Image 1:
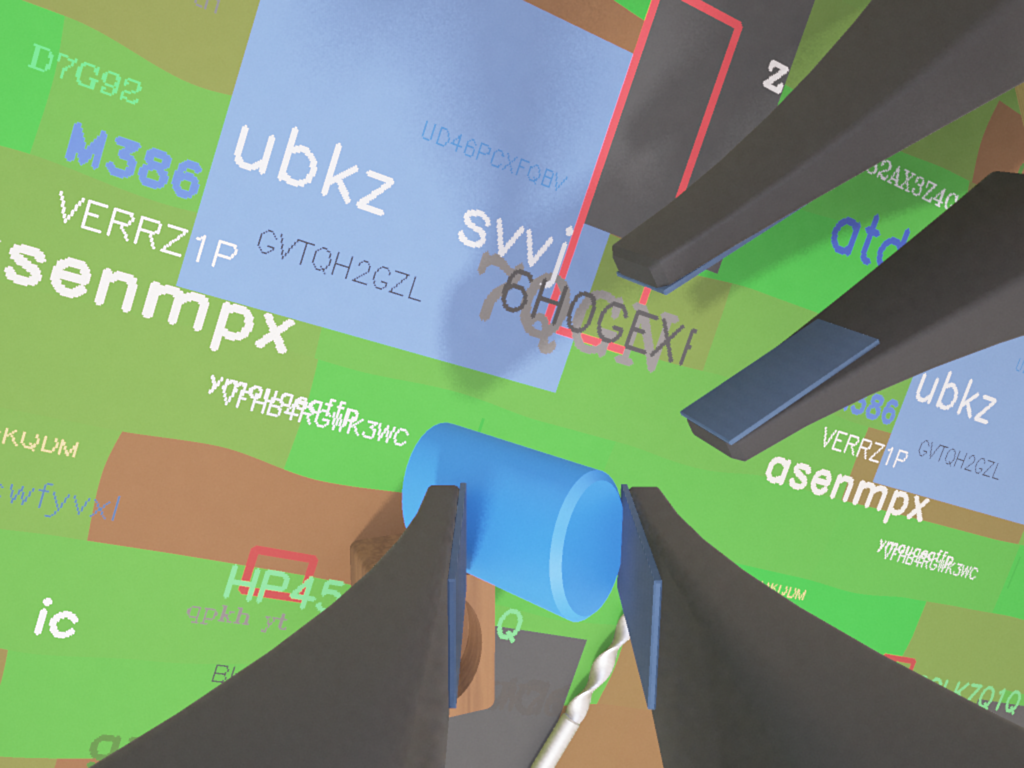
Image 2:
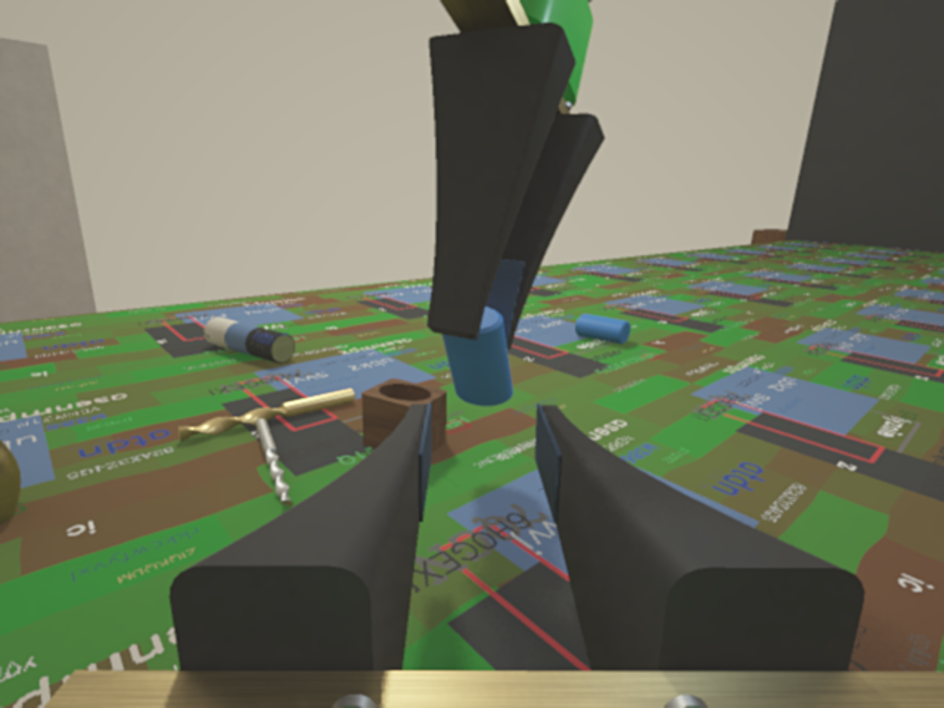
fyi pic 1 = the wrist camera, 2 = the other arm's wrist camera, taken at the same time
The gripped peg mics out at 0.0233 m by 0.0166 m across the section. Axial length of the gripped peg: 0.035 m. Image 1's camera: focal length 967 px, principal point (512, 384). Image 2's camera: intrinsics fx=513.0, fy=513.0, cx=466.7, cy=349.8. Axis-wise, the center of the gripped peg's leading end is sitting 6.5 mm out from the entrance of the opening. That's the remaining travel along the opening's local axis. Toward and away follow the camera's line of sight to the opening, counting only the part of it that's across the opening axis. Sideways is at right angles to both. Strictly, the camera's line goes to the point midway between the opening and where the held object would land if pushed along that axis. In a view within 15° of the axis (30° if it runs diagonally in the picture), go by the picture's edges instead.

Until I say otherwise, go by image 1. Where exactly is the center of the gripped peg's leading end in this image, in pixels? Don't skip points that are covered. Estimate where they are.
(435, 487)

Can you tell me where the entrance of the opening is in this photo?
(439, 650)

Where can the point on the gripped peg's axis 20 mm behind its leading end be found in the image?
(520, 520)

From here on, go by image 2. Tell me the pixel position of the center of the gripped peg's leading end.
(484, 392)

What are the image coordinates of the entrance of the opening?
(404, 392)

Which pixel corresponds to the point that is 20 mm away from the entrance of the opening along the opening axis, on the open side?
(404, 345)

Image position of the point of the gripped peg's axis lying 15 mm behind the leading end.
(478, 361)

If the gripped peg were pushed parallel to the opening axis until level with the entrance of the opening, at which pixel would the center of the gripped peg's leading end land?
(483, 408)

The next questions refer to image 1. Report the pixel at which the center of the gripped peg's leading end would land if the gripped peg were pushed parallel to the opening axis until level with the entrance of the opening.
(424, 475)

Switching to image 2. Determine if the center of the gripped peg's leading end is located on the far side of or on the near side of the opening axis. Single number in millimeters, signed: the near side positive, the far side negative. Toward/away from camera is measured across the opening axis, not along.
15.6

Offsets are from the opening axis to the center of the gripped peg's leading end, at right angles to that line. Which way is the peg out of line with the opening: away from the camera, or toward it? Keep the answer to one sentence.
It is out of line toward the camera.

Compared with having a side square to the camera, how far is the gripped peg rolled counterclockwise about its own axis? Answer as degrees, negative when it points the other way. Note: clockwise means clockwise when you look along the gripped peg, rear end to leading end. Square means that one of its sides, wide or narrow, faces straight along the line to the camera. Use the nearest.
-33

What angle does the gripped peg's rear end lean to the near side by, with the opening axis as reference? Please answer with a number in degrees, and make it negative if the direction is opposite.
20

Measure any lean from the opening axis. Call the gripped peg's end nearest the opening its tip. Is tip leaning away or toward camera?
away

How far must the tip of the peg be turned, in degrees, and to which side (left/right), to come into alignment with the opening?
12 degrees, left

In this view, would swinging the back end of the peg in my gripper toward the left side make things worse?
Yes
